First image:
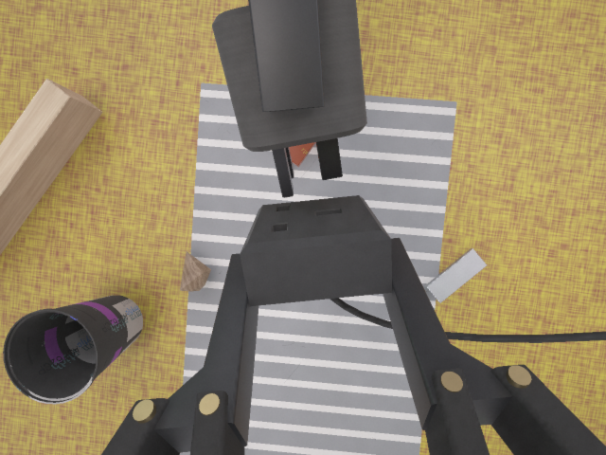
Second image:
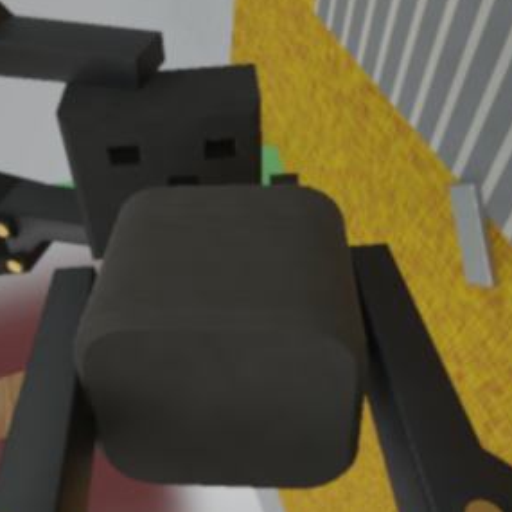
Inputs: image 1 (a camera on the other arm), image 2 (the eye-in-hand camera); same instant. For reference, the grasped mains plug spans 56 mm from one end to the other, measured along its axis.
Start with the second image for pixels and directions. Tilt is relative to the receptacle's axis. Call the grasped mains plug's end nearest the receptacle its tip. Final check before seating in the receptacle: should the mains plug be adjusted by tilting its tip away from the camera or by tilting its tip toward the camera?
It should be adjusted by tilting its tip 4° toward the camera.
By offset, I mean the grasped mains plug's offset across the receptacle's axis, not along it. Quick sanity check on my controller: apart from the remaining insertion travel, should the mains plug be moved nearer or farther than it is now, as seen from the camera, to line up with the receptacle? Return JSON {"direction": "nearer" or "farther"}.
{"direction": "nearer"}
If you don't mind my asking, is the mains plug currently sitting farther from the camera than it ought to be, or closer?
farther
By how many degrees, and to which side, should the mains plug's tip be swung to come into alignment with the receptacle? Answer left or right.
5 degrees, left
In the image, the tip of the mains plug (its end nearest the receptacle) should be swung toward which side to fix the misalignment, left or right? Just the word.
left
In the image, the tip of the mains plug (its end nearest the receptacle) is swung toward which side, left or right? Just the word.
right
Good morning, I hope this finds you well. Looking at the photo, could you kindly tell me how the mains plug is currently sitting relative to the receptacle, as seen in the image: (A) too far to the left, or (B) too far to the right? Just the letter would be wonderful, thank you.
B
